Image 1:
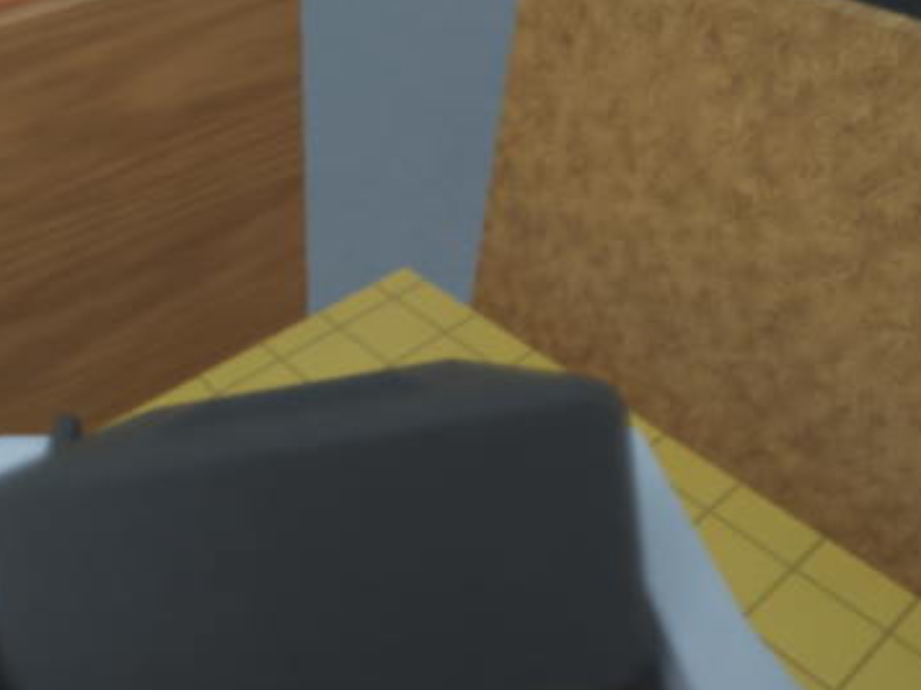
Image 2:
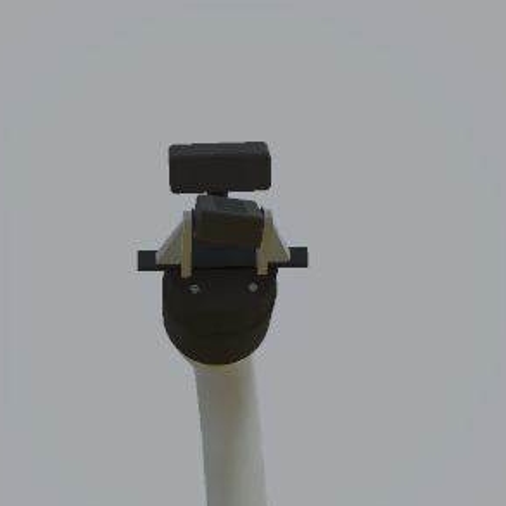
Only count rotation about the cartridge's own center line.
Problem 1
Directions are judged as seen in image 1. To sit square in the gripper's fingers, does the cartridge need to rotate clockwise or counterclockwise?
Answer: clockwise

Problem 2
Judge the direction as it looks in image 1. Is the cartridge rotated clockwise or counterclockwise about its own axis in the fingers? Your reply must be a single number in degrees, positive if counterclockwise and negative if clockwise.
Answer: 9

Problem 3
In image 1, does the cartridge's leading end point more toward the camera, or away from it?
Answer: away

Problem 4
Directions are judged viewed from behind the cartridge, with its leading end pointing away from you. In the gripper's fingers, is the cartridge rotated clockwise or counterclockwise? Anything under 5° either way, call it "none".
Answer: counterclockwise
